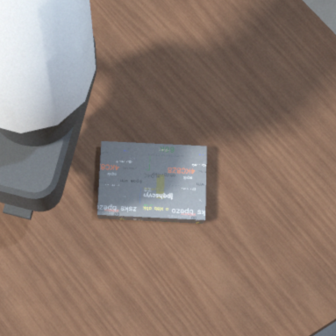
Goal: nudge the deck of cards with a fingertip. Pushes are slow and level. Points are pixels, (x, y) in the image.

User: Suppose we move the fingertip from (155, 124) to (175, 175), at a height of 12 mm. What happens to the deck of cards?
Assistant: It slides, and turns clockwise by about 30° (seen from above).
